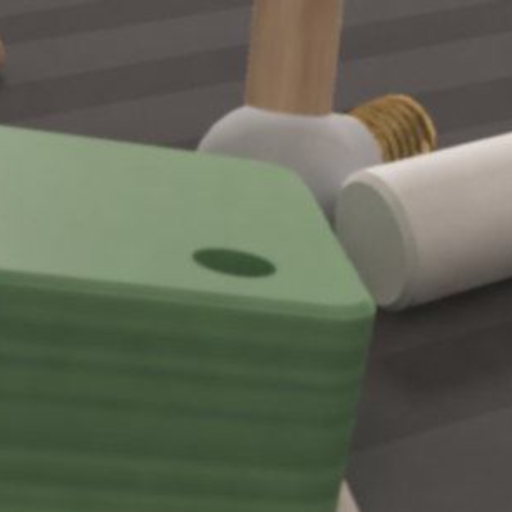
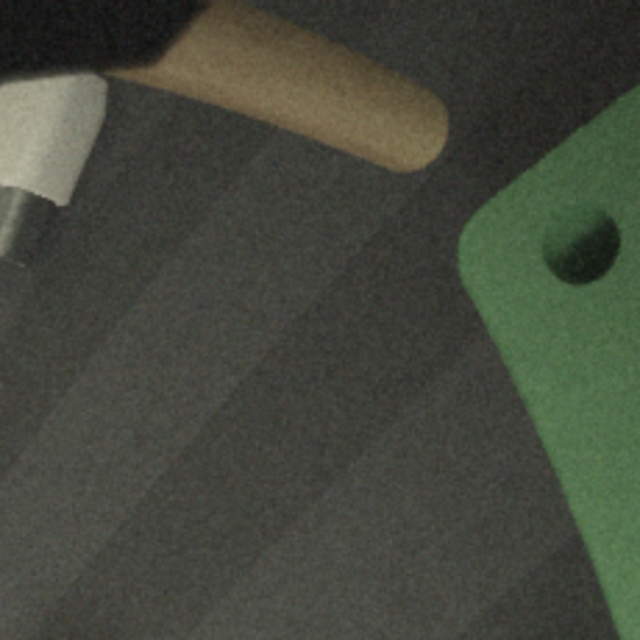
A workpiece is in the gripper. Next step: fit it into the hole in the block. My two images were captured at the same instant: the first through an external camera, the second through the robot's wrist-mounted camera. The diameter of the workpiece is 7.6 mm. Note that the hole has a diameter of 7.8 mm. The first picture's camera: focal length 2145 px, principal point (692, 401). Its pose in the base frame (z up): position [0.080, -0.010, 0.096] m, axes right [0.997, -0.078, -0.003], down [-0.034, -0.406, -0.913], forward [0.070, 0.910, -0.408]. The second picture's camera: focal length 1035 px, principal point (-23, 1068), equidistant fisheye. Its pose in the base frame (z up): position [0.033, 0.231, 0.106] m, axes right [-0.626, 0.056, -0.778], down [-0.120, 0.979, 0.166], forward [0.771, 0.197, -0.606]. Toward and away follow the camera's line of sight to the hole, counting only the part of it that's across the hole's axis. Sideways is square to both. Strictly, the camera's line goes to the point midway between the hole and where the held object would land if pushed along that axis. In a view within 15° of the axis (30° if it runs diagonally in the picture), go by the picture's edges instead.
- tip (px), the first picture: (287, 109)
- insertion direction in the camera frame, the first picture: [-0.23, 0.92, 0.32]
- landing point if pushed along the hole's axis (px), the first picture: (257, 285)
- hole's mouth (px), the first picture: (234, 262)
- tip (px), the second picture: (405, 127)
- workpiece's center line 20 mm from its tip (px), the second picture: (206, 46)
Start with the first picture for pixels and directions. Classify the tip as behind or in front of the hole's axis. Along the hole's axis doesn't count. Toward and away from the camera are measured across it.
in front
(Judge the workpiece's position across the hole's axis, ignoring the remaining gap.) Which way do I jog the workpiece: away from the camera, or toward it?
away
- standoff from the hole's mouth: 17 mm
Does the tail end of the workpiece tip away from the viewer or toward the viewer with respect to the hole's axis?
away
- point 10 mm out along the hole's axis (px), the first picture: (251, 160)
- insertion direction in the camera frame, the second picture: [0.90, -0.19, 0.39]
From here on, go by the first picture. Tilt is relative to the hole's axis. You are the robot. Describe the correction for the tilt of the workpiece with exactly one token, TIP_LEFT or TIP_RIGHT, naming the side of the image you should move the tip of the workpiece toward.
TIP_LEFT
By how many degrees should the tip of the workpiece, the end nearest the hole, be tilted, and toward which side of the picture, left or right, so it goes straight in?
4° to the left
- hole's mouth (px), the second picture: (579, 242)
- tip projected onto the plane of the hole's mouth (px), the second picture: (538, 201)
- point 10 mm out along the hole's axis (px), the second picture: (506, 199)
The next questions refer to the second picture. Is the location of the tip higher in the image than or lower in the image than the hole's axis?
higher
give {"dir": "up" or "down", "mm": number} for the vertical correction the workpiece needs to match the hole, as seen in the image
{"dir": "down", "mm": 1}
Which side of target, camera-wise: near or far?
Far.
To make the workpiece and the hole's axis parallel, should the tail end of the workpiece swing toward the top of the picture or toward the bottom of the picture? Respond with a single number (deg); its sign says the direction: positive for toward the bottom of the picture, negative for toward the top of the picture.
-1
